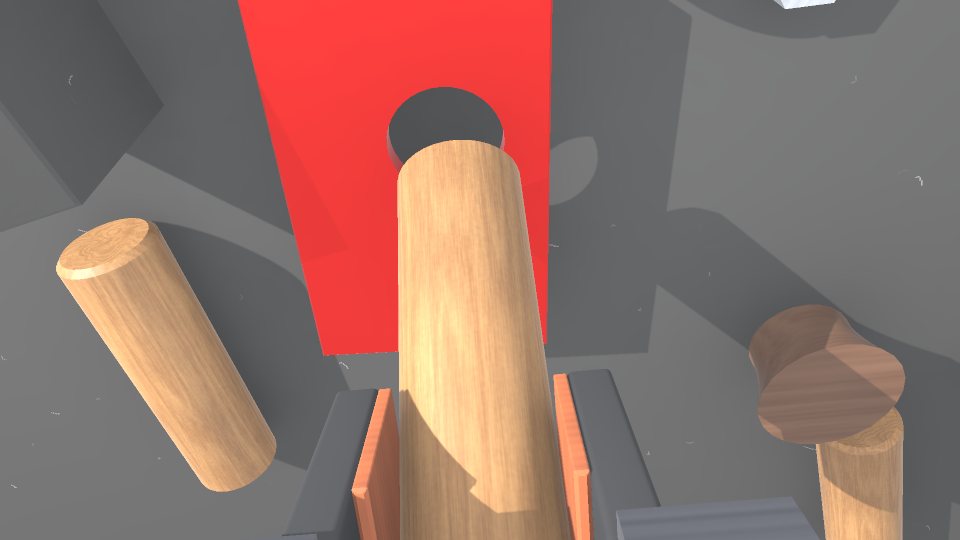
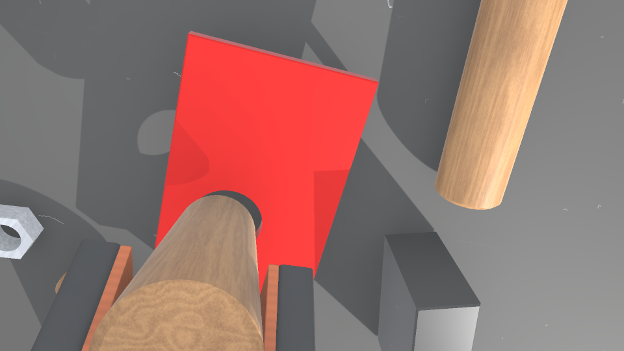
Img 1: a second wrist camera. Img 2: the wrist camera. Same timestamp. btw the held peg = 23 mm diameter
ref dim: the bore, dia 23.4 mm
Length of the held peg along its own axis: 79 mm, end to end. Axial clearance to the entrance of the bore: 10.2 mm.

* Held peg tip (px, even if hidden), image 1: (458, 177)
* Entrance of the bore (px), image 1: (445, 143)
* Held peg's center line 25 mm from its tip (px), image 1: (466, 288)
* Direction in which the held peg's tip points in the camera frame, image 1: [-0.07, -0.82, 0.57]
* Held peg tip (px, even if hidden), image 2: (216, 232)
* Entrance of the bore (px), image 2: (225, 222)
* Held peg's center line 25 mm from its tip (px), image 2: (210, 254)
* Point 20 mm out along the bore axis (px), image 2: (220, 258)
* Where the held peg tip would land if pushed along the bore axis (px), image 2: (219, 215)
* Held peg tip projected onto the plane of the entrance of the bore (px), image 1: (458, 153)
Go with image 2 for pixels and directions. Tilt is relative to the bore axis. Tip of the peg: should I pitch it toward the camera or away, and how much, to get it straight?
Toward, 19°
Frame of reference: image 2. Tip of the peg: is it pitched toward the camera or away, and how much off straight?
Away, 19°
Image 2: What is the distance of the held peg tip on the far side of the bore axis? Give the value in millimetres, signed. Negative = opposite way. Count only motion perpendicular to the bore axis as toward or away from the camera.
-2
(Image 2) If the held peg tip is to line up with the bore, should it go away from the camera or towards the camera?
Away
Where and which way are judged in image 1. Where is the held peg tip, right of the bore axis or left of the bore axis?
Right
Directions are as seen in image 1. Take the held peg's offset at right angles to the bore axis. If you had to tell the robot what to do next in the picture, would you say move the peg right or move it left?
I'd say move it left.
